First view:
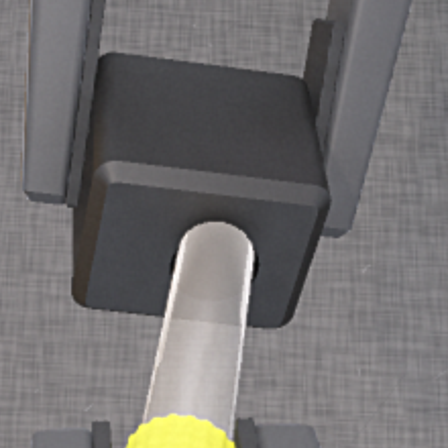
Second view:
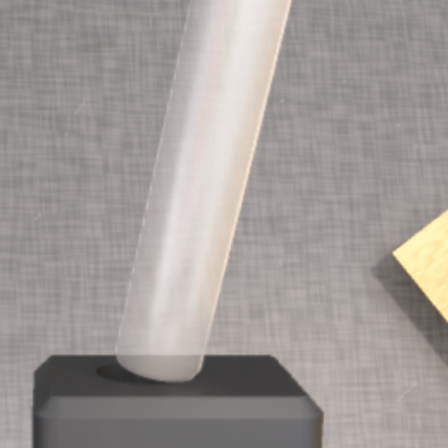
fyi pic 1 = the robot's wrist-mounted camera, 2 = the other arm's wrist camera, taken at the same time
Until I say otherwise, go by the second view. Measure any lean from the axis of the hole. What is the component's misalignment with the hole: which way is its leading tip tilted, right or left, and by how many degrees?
Left, 11 degrees
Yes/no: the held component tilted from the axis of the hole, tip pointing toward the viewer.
no
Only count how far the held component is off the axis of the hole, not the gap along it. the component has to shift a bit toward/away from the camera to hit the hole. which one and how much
away, 4.0 mm
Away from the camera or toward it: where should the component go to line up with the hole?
Away from it
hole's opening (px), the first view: [214, 267]
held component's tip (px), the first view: [216, 251]
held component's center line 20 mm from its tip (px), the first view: [204, 326]
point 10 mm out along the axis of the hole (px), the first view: [219, 312]
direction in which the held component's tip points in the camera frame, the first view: [0.17, -0.57, 0.80]
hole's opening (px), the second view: [147, 371]
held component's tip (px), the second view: [156, 366]
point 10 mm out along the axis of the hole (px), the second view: [149, 292]
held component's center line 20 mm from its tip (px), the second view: [193, 205]
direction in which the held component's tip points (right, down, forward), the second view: [-0.18, 0.90, 0.40]
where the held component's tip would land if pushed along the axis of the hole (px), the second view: [155, 379]
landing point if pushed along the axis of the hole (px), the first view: [215, 244]
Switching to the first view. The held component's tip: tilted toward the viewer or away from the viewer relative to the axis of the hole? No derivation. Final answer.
away
